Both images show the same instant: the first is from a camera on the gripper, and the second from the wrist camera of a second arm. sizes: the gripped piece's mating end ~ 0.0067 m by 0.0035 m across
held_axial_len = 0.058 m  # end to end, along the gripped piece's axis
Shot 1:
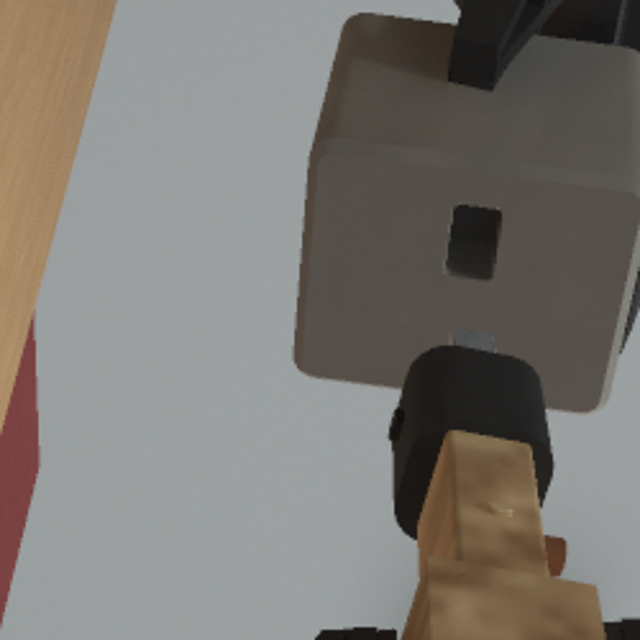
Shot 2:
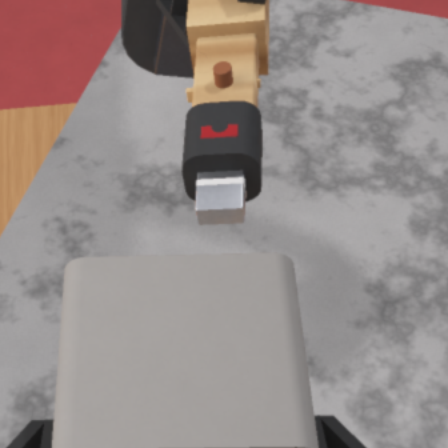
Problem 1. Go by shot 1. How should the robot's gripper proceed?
Swing the gripped piece's back end 6 degrees to the left and 5 degrees further from the camera, pivoting on its leading end. Turn it 7 degrees anticlockwise, as seen from its back end. Shift the gripped piece 1.3 mm further from the camera. Then push it straight in.

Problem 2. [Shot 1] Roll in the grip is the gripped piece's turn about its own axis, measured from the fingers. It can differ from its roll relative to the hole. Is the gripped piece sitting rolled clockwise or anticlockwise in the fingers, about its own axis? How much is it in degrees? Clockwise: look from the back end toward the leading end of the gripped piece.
clockwise, 17 degrees
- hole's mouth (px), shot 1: [473, 243]
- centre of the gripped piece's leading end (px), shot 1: [462, 363]
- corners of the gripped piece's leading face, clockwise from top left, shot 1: [451, 324], [493, 333], [472, 402], [430, 394]
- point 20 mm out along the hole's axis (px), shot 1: [459, 375]
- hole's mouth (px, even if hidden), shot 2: [217, 330]
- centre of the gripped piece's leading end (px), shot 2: [219, 216]
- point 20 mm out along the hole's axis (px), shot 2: [210, 218]
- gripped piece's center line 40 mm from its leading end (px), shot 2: [229, 26]
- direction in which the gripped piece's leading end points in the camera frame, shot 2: [-0.09, 0.84, -0.53]
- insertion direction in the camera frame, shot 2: [-0.01, 0.79, -0.61]
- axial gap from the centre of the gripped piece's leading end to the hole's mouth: 20.2 mm
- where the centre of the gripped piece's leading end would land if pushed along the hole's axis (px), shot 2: [227, 329]
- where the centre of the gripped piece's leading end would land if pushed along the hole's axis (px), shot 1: [475, 231]

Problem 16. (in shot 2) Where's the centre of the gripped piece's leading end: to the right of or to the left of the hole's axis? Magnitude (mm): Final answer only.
right, 1.3 mm

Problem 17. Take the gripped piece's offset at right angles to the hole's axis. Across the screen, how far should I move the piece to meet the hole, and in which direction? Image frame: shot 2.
1.3 mm to the left
